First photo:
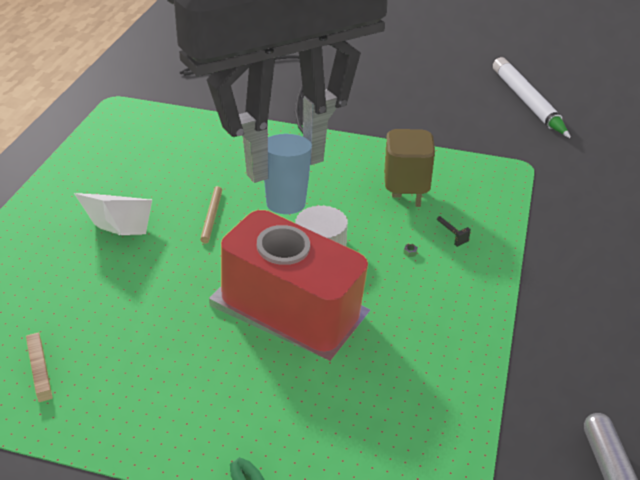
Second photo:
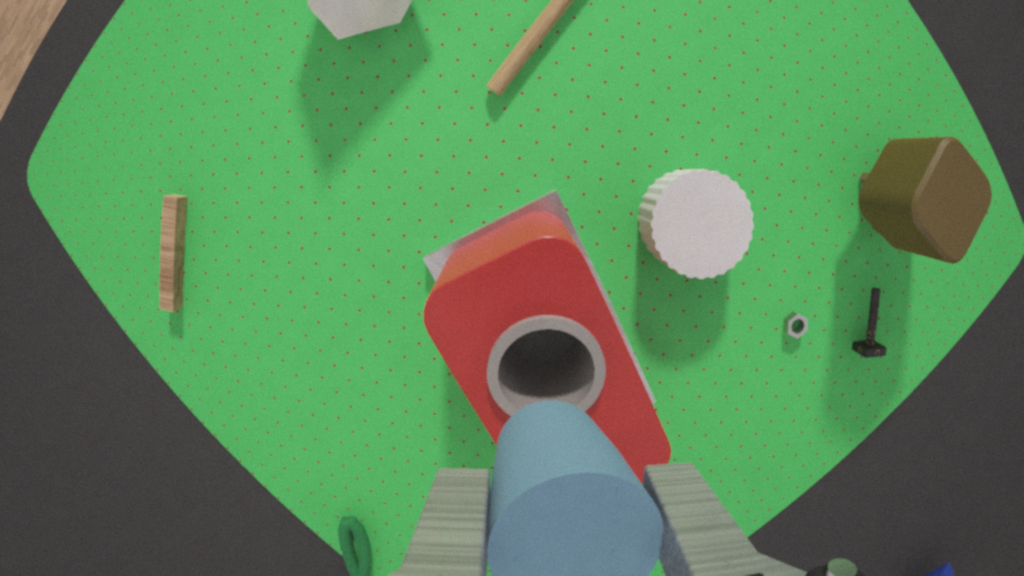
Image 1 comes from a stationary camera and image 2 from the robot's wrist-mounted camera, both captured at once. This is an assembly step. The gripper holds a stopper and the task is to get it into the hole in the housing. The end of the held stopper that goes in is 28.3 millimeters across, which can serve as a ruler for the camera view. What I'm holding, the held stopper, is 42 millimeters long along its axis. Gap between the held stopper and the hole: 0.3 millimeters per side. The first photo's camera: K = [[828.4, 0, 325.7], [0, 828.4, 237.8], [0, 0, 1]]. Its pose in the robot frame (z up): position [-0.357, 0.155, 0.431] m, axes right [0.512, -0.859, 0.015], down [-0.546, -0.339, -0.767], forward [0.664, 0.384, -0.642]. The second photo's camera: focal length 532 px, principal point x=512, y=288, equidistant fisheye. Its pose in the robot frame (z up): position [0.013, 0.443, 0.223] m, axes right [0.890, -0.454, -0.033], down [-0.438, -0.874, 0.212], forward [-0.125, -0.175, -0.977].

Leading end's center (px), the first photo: x=285, y=204
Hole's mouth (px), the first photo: x=283, y=242
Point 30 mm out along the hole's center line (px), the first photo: x=285, y=208
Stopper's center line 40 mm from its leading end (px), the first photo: x=286, y=147
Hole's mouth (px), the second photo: x=546, y=374
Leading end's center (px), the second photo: x=548, y=448
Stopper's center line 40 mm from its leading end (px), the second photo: x=575, y=544
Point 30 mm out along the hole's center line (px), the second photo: x=554, y=426
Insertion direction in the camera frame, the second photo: [0.00, -0.28, 0.96]
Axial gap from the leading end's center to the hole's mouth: 36 mm
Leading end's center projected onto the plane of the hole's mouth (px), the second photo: x=541, y=382
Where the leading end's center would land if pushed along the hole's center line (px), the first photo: x=283, y=245

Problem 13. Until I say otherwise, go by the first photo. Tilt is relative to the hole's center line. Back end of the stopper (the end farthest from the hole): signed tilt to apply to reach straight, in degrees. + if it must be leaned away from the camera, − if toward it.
-9°

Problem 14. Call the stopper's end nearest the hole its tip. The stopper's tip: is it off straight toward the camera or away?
Toward, by 9°.

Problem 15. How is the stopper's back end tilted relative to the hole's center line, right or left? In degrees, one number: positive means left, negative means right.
2

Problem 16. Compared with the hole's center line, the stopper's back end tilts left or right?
Left

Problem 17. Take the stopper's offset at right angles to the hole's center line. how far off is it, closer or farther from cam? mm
closer, 3 mm

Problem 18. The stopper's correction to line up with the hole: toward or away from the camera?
Away
